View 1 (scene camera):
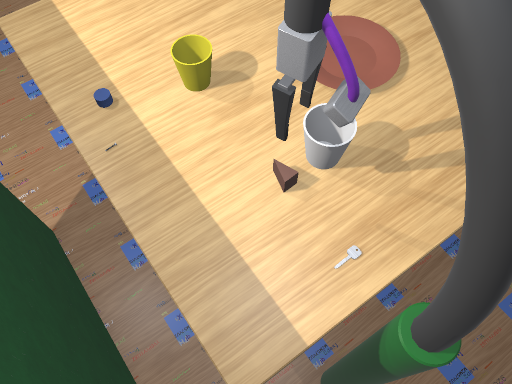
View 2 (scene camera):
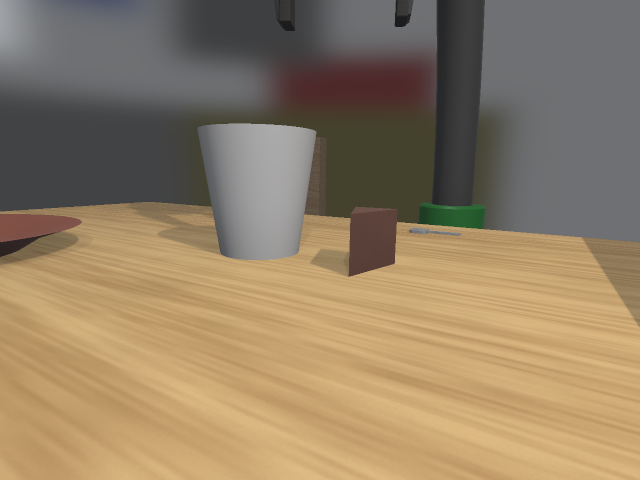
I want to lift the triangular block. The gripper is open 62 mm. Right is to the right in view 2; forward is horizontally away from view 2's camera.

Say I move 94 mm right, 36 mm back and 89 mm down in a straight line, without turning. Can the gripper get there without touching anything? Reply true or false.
true
